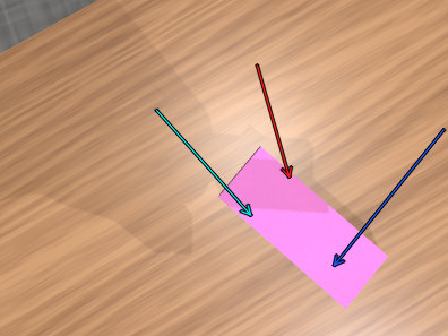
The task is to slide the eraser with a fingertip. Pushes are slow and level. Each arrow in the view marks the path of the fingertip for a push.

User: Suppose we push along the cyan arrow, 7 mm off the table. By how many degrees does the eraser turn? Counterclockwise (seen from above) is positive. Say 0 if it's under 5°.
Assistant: 16
